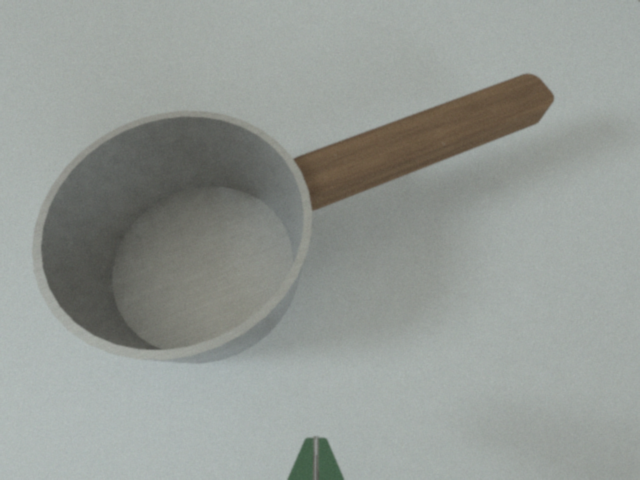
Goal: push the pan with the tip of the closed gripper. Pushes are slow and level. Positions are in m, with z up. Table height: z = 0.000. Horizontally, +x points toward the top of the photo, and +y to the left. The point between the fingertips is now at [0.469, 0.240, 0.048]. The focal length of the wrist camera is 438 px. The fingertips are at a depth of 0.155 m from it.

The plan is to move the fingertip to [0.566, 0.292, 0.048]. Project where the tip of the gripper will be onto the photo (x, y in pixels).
[200, 201]

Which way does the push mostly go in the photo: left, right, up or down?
up

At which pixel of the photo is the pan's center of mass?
[216, 241]

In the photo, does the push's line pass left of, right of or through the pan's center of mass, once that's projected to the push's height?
Through it

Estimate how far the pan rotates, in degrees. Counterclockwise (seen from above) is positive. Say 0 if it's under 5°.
0

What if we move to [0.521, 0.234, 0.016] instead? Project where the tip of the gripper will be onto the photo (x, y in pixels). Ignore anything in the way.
[330, 321]

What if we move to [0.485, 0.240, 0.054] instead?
[316, 395]

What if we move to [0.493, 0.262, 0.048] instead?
[258, 371]

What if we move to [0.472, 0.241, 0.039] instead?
[313, 433]
